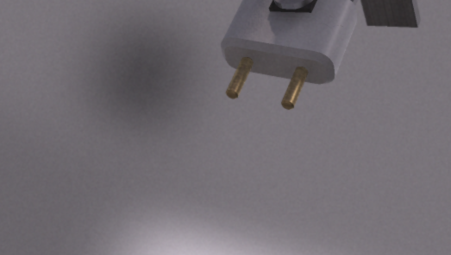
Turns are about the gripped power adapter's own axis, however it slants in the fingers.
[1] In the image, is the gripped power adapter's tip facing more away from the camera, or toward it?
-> Toward

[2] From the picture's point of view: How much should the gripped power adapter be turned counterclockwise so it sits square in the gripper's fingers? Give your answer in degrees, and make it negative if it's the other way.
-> 10

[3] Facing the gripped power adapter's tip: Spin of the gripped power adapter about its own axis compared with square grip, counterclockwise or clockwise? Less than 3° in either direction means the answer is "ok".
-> Clockwise

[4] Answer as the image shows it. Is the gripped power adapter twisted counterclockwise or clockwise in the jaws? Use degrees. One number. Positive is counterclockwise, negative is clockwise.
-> -10

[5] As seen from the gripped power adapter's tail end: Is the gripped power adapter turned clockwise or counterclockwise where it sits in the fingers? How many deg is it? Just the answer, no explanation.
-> Counterclockwise, 10°
